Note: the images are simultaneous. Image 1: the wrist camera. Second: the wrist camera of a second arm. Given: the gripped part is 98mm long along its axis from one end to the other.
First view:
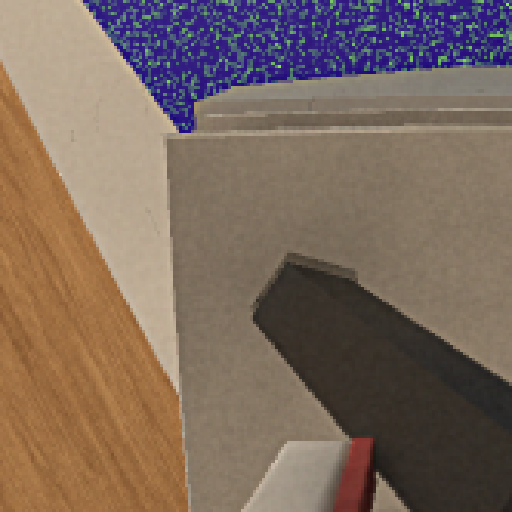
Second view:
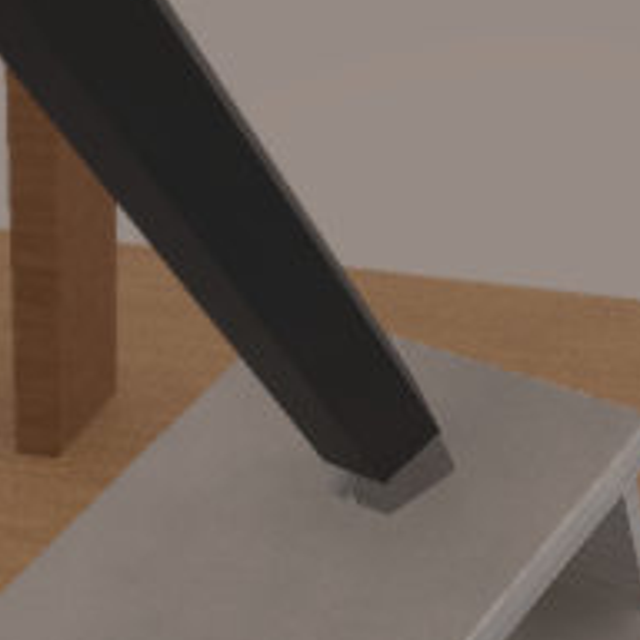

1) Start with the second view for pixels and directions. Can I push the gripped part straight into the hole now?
Not yet. Tilt the gripped part's rear end 10.1 degrees right and 12.4 degrees away from the camera, pivoting on its tip. Then slide it straight in.
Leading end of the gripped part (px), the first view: [305, 313]
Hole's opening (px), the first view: [309, 306]
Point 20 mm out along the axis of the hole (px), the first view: [297, 341]
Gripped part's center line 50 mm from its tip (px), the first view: [393, 394]
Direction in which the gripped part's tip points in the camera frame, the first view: [-0.34, -0.23, 0.91]
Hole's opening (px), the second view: [390, 465]
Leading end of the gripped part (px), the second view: [380, 429]
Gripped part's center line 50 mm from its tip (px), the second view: [190, 164]
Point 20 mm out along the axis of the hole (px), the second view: [346, 343]
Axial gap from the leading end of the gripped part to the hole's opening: 0.0063 m
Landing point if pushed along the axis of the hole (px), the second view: [394, 466]
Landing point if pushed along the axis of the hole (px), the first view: [309, 303]
